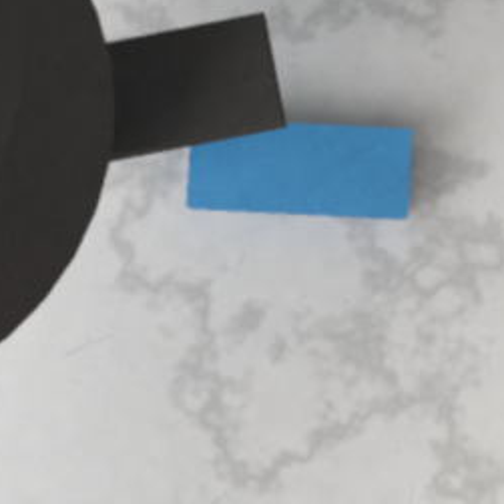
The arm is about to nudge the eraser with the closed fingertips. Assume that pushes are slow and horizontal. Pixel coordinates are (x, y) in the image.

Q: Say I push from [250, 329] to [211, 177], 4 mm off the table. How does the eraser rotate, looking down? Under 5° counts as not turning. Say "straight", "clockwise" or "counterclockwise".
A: clockwise
